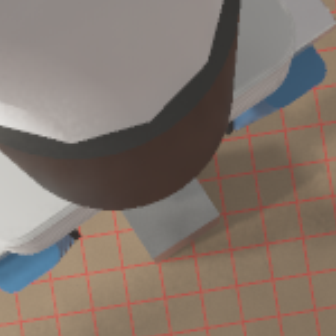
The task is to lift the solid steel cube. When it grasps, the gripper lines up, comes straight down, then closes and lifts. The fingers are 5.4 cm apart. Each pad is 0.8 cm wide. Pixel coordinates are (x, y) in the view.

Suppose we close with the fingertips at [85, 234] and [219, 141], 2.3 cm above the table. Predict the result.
It's held firmly, and lifts cleanly.
